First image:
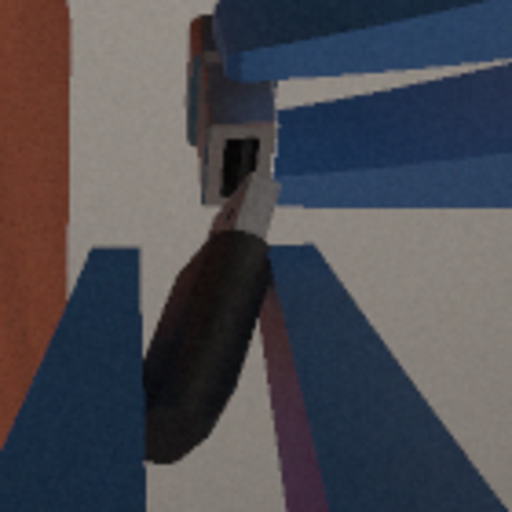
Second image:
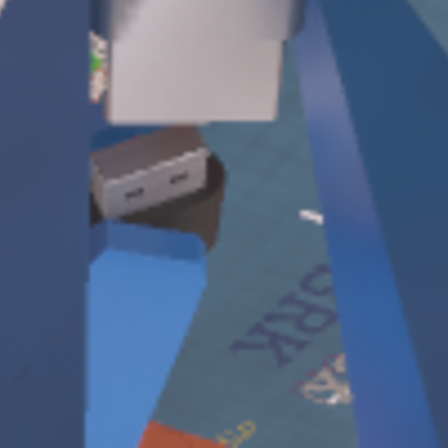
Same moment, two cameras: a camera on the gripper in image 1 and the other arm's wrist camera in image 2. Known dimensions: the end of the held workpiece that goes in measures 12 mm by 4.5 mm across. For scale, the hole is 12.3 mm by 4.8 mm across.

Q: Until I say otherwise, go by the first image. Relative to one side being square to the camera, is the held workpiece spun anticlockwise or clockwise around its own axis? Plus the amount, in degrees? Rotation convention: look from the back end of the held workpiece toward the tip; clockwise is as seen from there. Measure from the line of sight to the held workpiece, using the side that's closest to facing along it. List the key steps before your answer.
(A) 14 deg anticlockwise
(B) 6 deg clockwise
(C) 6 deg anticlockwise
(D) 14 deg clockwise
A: Across its tip, its midline runs from (232, 193) to (262, 207)
Square to the camera, that would run from (231, 196) to (264, 205)
So it's rolled about 14° clockwise
Answer: D
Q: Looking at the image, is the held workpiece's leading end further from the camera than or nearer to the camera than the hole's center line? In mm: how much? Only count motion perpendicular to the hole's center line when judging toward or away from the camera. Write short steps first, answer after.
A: The first image: tip at (247, 200), hole at (239, 168)
The second image: tip at (149, 151), hole at (189, 92)
Let g be the gap along the axis, d the offset away from the first image's camera, and s the offset to the right in the first image
s ≈ 0.6 mm
In the first image it looks 4.6 mm out along the axis: 0.73 g + 0.69 d = 4.6
In the second image it looks -3.8 mm across the axis (right is positive): 1.0 d - 0.04 s = -3.8
Solving: g = 9.9 mm, d = -3.8 mm
Answer: Nearer, 3.8 mm
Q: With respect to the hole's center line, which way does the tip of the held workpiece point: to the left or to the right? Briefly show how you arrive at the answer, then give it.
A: Tip at (247, 200)
30 mm back along its center line: (185, 380)
If it were straight, that would be at (266, 384)
The difference has a component of 80.4 px to the left
At about 8.88 px/mm, that's 80.4 / 8.88 = 9.1 mm
Its back end leans asin(9.1 / 30) = 18° that way, so its tip points to the right
Answer: Right
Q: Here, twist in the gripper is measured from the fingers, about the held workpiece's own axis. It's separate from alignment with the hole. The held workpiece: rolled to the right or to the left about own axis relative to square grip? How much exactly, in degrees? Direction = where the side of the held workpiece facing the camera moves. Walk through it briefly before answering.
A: Across its tip, its midline runs from (232, 193) to (262, 207)
Square in the fingers, that would run from (231, 197) to (264, 204)
So it's rolled about 21° to the right
Answer: Right, 21 deg
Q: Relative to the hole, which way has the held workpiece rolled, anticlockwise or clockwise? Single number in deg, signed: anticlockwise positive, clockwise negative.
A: -22
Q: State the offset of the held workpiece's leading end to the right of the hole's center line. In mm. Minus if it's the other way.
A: 0.6
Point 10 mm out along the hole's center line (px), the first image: (244, 220)
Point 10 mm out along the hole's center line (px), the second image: (185, 150)
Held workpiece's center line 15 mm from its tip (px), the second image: (147, 198)
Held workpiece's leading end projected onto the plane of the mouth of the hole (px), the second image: (152, 93)
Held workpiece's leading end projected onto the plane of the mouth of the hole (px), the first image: (242, 149)
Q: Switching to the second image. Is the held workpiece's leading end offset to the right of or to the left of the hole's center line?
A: Left
